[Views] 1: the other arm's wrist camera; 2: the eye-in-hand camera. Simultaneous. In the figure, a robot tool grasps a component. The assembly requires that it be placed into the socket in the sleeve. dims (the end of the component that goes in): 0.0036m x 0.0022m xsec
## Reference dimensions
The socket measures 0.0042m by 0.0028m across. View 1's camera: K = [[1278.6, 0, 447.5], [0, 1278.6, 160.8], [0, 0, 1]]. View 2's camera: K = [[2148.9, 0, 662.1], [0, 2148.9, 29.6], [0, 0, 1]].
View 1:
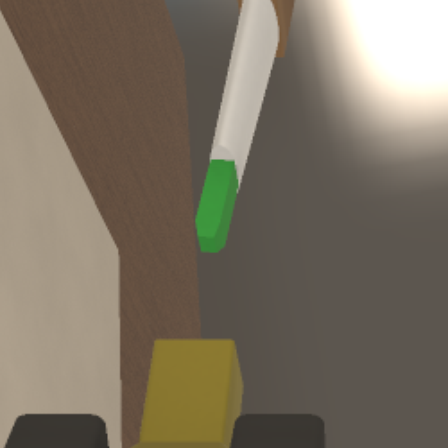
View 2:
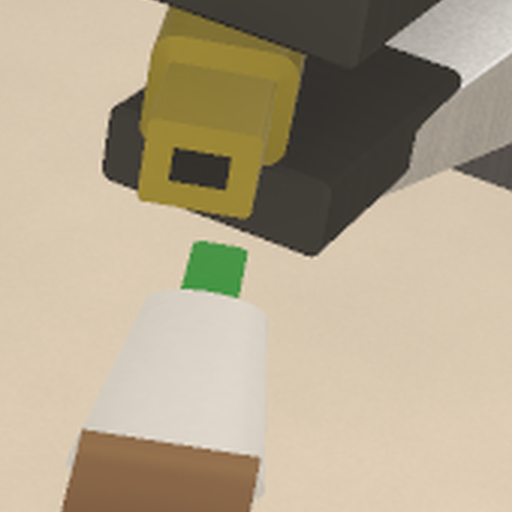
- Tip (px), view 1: (207, 244)
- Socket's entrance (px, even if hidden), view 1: (200, 364)
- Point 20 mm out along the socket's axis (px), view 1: (223, 185)
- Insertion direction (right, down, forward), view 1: [0.01, 0.77, -0.64]
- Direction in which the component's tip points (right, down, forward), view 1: [-0.08, 0.77, -0.63]
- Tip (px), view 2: (219, 253)
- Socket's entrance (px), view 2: (199, 169)
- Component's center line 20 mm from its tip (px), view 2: (184, 399)
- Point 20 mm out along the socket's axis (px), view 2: (157, 316)
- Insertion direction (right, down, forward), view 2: [-0.06, -0.41, 0.91]
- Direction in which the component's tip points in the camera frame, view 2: [-0.09, -0.33, 0.94]
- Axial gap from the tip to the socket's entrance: 11 mm
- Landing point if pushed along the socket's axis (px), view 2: (238, 178)
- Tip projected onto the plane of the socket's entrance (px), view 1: (193, 347)
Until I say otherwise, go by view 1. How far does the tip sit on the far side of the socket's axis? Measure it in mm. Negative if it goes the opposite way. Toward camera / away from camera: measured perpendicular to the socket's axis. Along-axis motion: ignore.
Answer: -3
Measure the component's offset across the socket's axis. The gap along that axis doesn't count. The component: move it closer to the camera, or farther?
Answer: Farther
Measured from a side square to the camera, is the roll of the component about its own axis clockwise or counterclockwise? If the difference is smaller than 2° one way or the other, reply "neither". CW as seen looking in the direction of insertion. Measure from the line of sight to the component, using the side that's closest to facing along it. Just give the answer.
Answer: Clockwise
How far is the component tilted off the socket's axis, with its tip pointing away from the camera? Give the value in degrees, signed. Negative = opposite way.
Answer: 1
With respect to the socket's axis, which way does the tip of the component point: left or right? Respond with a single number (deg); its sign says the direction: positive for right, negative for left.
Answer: -5
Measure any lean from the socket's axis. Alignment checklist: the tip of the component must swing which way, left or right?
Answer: right
